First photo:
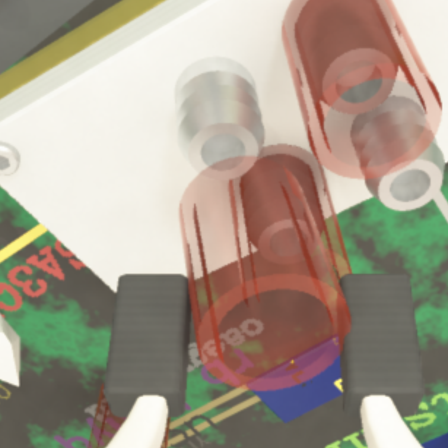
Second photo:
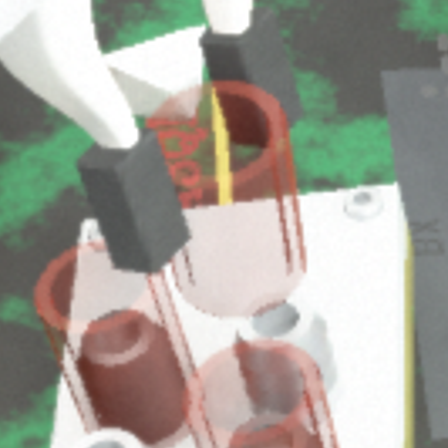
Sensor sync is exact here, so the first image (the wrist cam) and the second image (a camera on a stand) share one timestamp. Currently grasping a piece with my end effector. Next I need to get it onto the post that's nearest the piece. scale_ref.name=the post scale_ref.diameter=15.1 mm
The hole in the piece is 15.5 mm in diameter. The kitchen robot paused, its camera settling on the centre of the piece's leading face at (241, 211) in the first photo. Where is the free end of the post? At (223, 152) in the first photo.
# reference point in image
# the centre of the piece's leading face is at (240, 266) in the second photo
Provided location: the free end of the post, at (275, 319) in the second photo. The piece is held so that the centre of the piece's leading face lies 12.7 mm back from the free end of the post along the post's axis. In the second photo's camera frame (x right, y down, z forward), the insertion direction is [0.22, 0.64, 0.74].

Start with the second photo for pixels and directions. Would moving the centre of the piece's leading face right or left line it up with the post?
Right
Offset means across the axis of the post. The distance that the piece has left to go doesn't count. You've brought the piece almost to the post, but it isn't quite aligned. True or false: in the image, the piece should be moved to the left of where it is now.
False
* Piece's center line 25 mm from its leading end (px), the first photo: (269, 315)
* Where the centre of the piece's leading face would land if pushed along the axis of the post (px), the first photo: (234, 162)
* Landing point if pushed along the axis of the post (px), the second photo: (257, 324)
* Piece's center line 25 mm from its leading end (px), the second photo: (219, 154)
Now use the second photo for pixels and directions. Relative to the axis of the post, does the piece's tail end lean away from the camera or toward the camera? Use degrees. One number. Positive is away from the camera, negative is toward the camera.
-7
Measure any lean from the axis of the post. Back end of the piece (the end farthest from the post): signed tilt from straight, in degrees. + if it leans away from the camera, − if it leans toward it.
-7°
